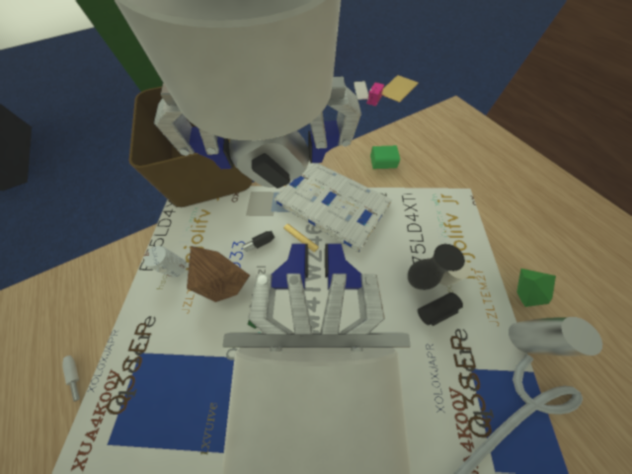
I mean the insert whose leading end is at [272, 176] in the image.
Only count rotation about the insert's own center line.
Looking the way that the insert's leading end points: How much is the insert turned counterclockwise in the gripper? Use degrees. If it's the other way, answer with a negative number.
-31

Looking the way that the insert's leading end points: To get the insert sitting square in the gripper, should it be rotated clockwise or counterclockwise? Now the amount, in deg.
counterclockwise, 31 degrees

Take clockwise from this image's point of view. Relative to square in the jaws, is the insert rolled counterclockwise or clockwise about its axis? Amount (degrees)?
counterclockwise, 31 degrees
